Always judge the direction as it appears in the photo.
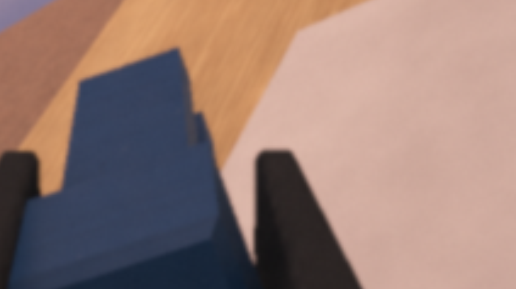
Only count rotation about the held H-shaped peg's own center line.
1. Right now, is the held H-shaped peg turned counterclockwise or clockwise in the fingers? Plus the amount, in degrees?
Counterclockwise, 19.3°

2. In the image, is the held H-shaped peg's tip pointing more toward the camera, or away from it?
Away

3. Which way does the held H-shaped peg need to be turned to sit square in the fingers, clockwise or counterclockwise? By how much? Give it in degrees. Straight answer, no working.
Clockwise, 19.3°
